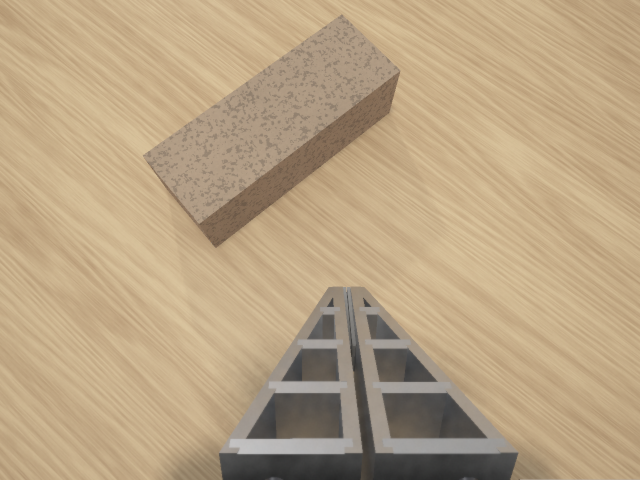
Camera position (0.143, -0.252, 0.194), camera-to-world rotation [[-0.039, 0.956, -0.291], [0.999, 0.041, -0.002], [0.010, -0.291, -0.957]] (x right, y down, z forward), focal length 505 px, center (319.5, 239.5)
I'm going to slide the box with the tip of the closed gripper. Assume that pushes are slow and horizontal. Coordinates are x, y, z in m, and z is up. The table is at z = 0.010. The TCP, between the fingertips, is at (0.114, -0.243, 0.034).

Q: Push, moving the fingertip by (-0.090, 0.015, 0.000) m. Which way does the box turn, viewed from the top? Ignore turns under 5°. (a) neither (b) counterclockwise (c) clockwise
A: b

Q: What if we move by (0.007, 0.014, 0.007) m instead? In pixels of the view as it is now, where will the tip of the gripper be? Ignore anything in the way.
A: (392, 321)

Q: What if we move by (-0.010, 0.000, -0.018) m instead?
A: (343, 281)

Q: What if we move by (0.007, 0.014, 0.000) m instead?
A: (391, 324)

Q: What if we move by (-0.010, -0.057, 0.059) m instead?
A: (95, 193)

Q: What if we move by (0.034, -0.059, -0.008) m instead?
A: (154, 402)

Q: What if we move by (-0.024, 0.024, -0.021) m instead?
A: (409, 247)
